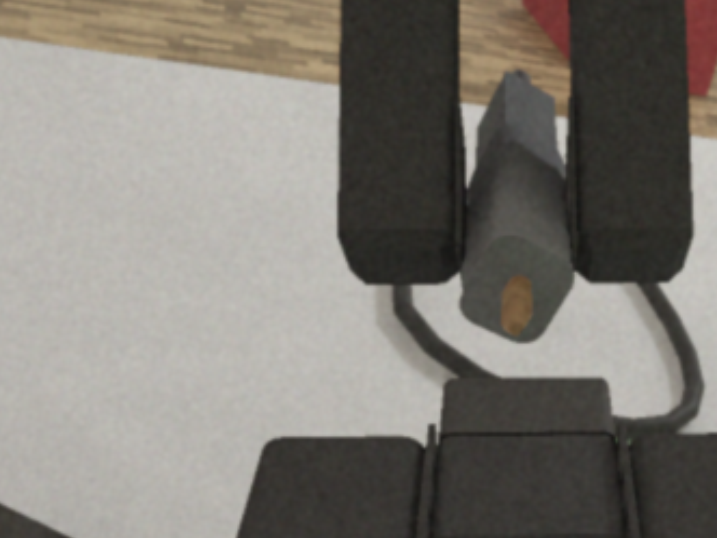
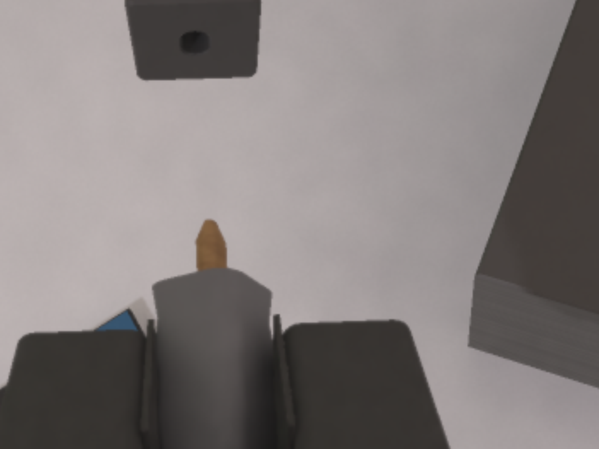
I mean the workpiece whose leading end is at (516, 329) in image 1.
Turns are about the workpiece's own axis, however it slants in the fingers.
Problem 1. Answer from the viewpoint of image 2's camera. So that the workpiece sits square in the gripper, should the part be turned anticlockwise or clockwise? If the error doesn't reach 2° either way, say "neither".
Clockwise
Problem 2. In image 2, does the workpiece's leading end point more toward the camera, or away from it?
Away
